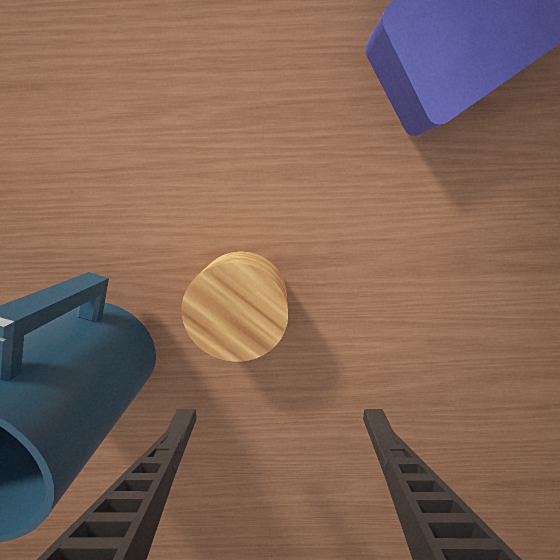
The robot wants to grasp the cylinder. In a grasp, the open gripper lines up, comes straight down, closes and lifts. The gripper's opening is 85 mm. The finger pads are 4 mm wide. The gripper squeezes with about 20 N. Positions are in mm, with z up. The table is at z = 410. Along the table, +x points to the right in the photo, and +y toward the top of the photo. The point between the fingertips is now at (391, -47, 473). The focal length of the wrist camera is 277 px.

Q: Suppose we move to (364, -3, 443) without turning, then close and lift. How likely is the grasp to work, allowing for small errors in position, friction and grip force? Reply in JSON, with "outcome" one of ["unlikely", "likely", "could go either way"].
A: {"outcome": "could go either way"}

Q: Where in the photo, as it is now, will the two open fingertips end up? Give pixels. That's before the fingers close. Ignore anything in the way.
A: (158, 312) and (307, 312)

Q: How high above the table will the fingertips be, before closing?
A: 33 mm

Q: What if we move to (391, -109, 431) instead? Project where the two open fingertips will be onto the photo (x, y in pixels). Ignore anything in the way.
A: (220, 442) and (339, 442)

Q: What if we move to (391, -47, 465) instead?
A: (200, 404) and (359, 404)

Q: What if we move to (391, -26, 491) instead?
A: (179, 405) and (379, 405)
